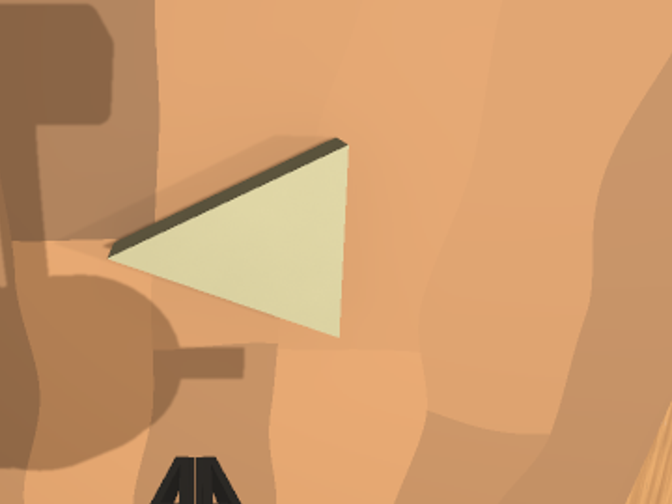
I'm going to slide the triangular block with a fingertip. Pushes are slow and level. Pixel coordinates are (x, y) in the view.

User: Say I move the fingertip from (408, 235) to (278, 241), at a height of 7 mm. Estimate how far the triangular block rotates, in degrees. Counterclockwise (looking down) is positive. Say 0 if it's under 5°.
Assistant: 0
